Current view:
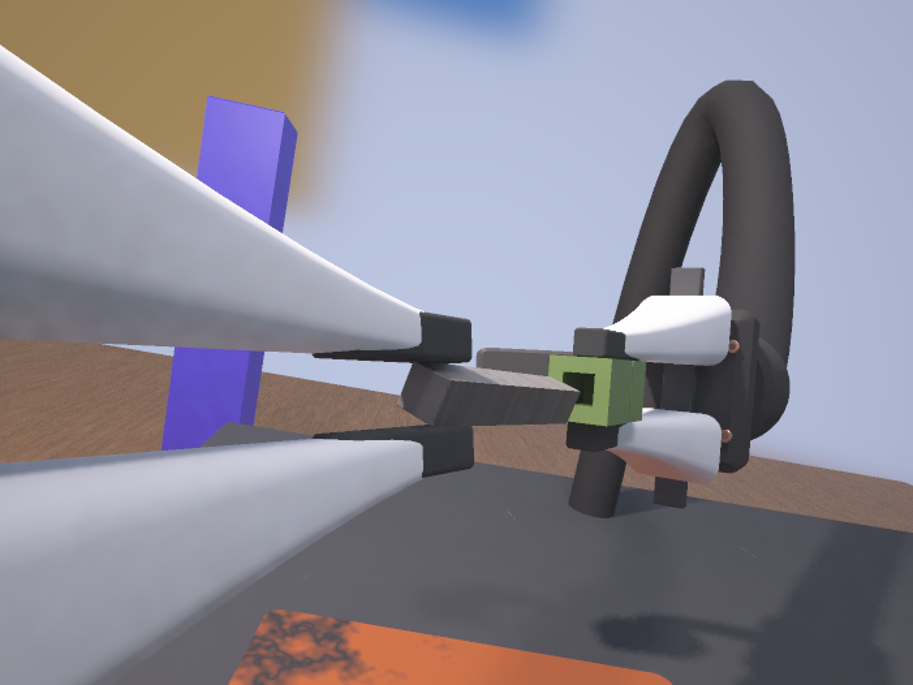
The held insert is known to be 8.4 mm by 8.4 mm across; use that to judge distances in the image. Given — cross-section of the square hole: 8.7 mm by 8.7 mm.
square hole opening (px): [577, 389]
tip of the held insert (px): [559, 400]
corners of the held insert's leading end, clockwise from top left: [551, 377], [581, 391], [566, 423], [537, 408]
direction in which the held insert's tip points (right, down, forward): [0.57, 0.06, 0.82]
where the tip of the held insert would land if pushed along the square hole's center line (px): [577, 399]
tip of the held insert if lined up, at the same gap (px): [558, 389]
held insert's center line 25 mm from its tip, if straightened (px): [508, 402]
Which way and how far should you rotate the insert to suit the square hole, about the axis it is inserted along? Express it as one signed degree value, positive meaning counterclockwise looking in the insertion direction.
+20°
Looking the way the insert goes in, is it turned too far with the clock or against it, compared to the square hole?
With it
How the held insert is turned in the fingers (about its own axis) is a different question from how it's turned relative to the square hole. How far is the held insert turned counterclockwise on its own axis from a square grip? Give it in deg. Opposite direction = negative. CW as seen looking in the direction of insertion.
-26
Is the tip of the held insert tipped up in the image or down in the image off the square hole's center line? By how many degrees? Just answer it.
2° down
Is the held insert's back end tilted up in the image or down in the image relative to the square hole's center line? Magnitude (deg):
2° up
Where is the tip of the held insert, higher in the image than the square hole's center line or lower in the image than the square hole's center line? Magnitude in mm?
2.5 mm lower
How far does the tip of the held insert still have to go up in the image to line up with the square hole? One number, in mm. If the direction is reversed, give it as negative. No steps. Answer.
2.5
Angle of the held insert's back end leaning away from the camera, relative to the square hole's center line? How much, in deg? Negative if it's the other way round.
-1
